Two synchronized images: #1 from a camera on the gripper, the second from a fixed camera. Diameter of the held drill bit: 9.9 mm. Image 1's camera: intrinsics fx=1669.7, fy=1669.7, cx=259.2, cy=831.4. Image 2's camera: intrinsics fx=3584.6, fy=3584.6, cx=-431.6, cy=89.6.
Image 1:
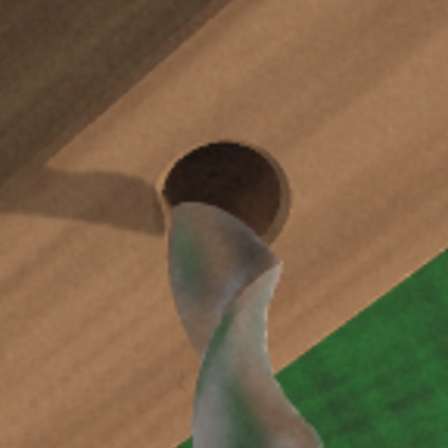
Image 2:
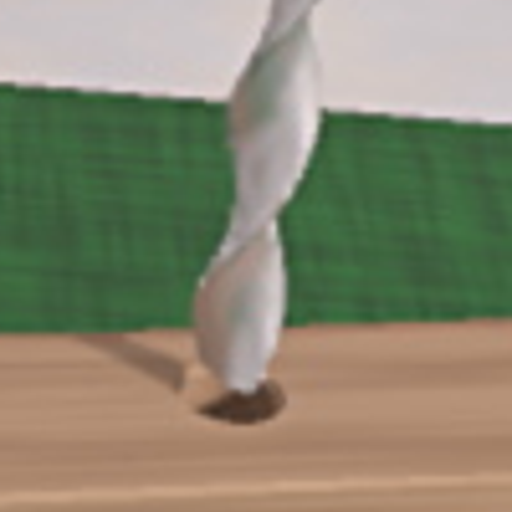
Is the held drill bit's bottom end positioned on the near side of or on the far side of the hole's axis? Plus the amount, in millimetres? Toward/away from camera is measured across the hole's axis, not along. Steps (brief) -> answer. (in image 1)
Image 1: leading end at (219, 235), hole at (222, 203)
Image 2: leading end at (226, 368), hole at (230, 393)
Let g be the gap along the axis, d the offset away from image 1's camera, and s the offset to the right in image 1
s ≈ -0.7 mm
In image 1 it looks 2.6 mm out along the axis: 0.52 g + 0.85 d = 2.6
In image 2 it looks 2.6 mm out along the axis: 0.85 g - 0.52 d - 0.08 s = 2.6
Solving: g = 3.5 mm, d = 0.9 mm
Final answer: Far side, 0.9 mm
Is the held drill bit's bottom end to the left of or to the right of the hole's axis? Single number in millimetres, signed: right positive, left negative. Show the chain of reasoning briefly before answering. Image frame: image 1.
Leading end at (219, 235), hole at (222, 203)
Gap along the axis ≈ 3.6 mm
Pushed straight in, it lands at (215, 213)
Its miss has a component of 8.0 px left
Scale that way ≈ 11.17 px/mm
Offset = 8.0 / 11.17 = 0.7 mm
Final answer: -0.7
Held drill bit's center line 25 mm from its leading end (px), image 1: (249, 406)
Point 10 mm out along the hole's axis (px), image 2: (242, 317)
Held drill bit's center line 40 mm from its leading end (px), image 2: (283, 48)
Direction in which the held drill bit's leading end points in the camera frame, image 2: [-0.07, 0.89, 0.46]
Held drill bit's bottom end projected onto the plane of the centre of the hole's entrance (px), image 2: (222, 395)
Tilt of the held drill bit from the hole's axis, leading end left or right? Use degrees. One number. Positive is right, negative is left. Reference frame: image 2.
-1
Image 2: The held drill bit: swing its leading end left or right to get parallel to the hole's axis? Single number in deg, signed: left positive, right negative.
-1
